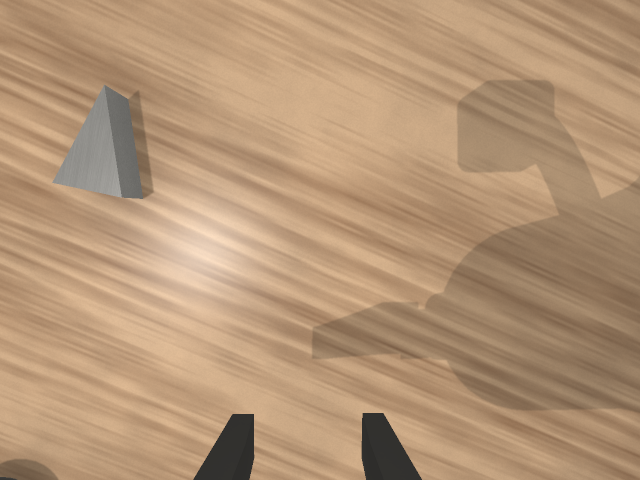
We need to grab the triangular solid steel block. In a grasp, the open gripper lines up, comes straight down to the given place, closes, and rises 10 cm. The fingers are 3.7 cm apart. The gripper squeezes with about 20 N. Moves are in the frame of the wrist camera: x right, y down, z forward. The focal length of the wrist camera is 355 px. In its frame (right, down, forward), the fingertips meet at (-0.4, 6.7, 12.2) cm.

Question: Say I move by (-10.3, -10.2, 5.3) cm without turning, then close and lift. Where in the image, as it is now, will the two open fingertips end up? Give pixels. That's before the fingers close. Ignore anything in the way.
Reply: (63, 168) and (140, 169)

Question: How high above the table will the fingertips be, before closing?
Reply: 1.0 cm

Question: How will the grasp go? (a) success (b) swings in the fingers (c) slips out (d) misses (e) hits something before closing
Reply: a

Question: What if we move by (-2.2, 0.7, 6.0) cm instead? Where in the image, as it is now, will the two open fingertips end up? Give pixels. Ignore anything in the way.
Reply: (232, 385) and (305, 384)

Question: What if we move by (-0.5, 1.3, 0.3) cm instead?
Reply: (241, 469) and (346, 468)
